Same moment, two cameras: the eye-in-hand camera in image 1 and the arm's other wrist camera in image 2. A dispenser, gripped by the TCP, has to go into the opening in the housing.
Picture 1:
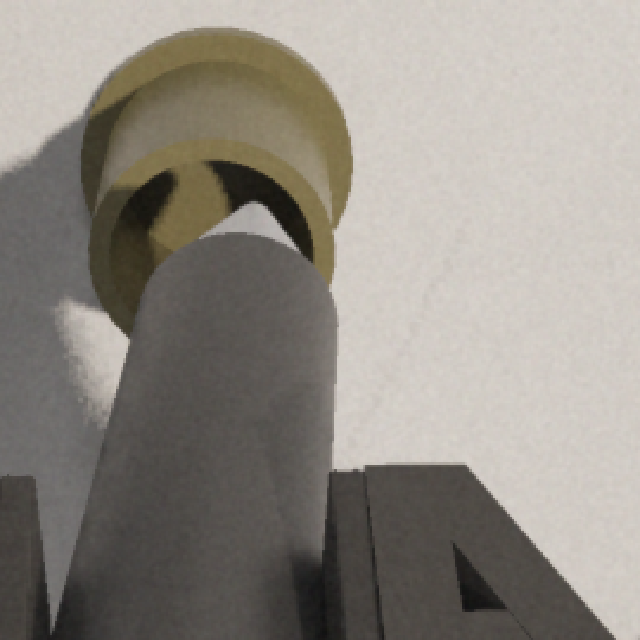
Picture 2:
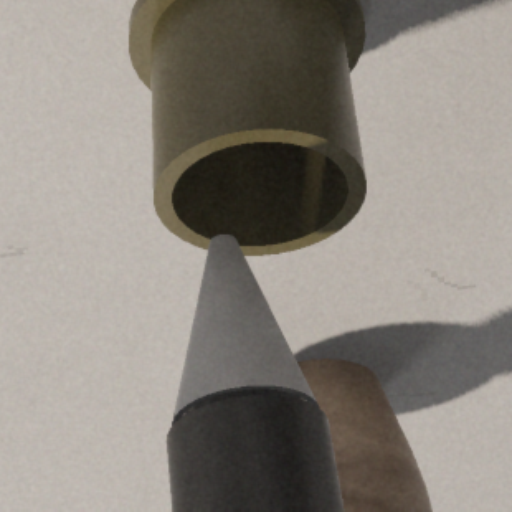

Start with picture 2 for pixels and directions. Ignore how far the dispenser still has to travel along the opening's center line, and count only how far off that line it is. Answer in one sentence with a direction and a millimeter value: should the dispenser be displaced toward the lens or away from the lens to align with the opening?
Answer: It should be displaced 3.4 mm toward the lens.

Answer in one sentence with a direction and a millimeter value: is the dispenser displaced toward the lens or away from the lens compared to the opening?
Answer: It is displaced 3.4 mm away from the lens.

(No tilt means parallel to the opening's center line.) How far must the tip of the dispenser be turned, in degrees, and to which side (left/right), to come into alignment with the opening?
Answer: 3 degrees, right

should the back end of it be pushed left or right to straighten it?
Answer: left

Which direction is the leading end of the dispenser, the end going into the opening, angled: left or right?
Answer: left

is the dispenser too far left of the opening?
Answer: yes

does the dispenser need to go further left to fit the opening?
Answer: no
